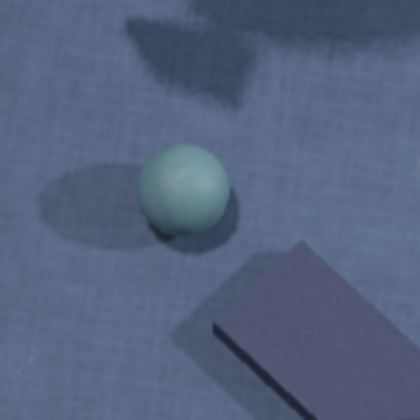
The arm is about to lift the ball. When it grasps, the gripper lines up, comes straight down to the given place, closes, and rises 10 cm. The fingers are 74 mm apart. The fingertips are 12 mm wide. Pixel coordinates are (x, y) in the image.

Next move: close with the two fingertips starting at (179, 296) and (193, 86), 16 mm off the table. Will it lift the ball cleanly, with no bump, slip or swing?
Yes
